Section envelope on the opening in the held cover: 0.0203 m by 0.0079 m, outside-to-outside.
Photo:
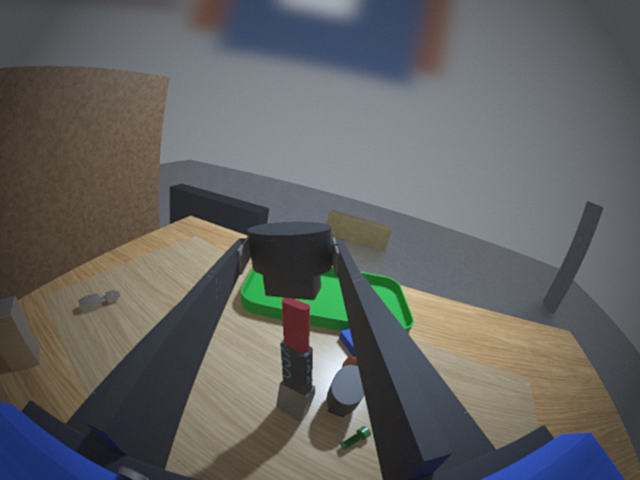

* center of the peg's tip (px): (295, 303)
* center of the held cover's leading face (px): (293, 291)
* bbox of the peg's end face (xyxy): [281, 297, 310, 309]
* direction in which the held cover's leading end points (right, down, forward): [0.04, 0.97, 0.25]
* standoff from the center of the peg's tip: 13 mm
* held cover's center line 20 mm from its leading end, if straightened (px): (293, 260)
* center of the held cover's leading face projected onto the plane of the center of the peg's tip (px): (293, 310)
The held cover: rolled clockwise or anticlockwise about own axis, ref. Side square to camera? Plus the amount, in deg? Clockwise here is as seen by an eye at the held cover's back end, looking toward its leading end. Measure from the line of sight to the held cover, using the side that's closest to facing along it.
21.6° clockwise
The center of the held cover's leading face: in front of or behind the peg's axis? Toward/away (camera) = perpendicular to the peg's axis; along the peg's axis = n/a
in front
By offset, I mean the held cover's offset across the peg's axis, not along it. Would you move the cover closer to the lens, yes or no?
No
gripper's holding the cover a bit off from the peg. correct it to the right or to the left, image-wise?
to the right
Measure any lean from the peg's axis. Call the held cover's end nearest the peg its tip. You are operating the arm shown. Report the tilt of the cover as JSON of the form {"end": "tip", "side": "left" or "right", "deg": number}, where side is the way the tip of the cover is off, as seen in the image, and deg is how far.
{"end": "tip", "side": "right", "deg": 4.5}
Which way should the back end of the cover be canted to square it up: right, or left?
It should be canted right.
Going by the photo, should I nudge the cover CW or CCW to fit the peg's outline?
Nudge it 16.6° CW.
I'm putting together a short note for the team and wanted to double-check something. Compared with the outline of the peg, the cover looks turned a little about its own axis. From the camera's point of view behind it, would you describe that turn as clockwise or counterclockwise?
Counterclockwise
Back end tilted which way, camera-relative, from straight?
Away from the camera.
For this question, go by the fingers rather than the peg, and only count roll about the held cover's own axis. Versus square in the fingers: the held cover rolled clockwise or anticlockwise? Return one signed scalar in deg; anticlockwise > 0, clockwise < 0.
-16.6
